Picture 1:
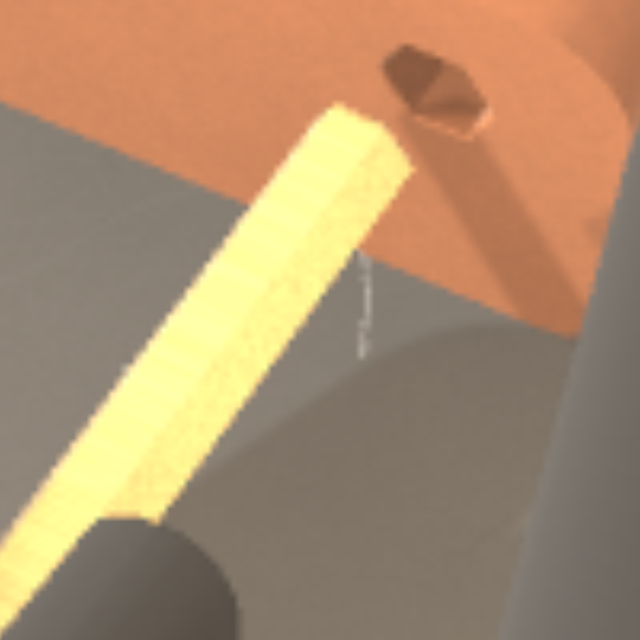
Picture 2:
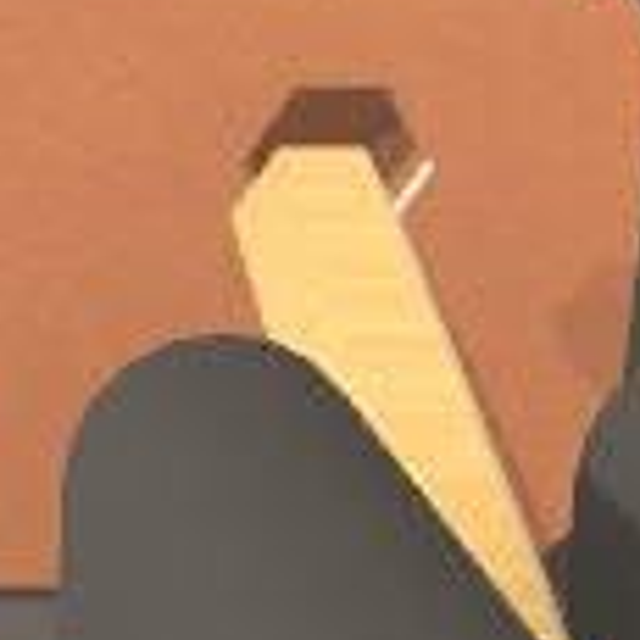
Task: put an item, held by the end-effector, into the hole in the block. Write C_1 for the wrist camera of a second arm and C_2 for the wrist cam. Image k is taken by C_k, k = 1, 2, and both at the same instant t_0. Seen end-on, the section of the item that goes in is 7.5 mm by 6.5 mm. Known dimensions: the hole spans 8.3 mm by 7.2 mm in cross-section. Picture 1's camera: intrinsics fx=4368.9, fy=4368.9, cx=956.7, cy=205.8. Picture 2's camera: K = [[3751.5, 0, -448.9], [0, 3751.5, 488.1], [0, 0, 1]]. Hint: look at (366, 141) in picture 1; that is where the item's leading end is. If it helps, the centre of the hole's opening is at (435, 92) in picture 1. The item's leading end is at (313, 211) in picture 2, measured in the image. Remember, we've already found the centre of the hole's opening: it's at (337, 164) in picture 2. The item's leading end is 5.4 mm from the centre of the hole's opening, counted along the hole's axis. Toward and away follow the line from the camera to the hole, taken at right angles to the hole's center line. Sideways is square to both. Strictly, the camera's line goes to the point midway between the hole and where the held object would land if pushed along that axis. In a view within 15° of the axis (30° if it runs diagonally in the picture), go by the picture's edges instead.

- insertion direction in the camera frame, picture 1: [0.42, -0.71, 0.57]
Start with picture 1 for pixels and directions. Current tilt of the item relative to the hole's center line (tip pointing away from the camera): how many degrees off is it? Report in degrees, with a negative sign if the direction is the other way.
-3
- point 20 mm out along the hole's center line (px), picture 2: (429, 335)
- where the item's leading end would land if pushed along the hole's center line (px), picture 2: (292, 168)
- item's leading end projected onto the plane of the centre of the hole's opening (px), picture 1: (407, 83)
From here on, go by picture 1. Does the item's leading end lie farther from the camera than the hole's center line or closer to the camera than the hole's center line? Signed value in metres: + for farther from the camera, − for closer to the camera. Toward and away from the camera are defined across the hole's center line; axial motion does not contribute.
+0.001
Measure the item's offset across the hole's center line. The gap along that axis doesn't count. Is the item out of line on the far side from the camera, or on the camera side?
On the far side from the camera, 1 mm.
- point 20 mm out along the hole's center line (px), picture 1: (279, 313)
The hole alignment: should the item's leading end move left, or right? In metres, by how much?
right, 0.002 m
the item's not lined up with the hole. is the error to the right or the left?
to the left
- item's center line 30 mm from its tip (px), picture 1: (108, 491)
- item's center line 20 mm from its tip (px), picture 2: (385, 413)
